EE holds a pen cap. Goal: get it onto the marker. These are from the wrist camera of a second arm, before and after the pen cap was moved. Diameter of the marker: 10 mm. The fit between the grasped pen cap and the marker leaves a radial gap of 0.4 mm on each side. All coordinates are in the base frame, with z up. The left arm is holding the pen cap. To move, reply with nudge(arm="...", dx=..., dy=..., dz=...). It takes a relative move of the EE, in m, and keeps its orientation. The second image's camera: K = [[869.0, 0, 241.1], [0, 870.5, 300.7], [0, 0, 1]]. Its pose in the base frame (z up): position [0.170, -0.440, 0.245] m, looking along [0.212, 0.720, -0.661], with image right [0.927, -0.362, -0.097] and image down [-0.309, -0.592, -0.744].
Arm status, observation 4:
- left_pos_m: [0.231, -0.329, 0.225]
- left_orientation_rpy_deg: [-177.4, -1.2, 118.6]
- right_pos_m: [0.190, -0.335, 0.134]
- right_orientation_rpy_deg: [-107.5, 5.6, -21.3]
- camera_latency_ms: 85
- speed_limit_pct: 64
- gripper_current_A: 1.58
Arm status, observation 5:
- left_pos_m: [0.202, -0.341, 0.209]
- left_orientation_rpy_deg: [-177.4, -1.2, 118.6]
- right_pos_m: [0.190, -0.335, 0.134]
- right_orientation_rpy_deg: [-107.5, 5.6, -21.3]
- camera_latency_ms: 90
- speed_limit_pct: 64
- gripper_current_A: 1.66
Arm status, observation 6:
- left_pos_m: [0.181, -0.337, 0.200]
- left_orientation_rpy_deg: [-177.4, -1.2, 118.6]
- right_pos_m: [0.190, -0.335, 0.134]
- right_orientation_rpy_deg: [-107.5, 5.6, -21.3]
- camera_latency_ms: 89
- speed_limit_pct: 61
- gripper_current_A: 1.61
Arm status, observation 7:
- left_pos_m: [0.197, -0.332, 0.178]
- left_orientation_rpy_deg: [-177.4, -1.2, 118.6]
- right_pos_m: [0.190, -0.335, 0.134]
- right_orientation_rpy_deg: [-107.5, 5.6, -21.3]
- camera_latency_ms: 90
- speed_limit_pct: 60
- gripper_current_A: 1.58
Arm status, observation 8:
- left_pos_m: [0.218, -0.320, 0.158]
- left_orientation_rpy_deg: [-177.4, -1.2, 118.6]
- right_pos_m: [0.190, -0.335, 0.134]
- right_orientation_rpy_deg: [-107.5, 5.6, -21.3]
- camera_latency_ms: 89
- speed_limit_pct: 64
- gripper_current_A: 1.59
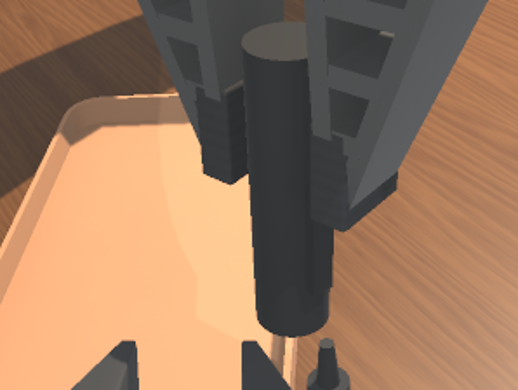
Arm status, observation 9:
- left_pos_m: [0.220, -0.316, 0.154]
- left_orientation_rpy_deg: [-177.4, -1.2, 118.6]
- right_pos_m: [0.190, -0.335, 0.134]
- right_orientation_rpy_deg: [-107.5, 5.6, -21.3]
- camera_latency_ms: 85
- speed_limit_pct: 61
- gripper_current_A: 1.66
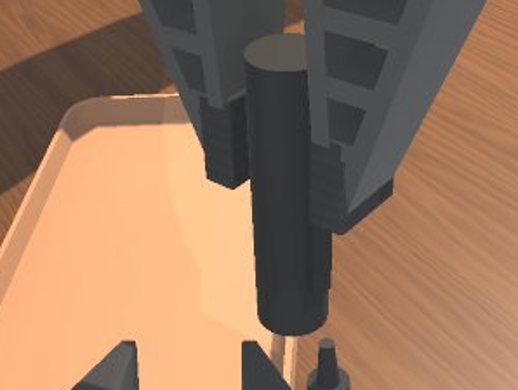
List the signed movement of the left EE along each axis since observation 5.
[0.018, 0.025, -0.055]

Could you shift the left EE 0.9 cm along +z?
nudge(arm="left", dx=0.000, dy=0.000, dz=0.009)

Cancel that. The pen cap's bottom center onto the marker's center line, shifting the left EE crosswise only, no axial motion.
nudge(arm="left", dx=0.003, dy=-0.010, dz=0.000)
